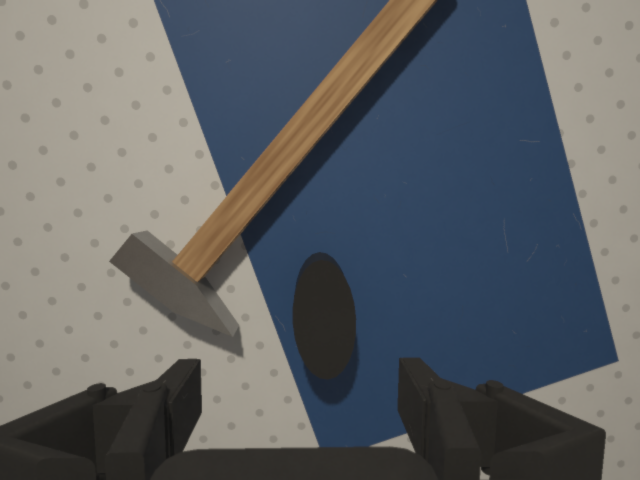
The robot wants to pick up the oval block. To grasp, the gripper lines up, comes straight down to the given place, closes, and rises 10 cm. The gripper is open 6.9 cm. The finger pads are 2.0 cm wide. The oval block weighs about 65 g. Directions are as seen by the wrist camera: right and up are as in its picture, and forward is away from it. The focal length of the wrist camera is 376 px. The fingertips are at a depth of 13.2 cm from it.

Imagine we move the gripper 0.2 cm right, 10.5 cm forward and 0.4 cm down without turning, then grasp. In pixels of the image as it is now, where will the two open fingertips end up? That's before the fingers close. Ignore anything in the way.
(257, 326) and (367, 326)

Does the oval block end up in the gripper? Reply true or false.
true
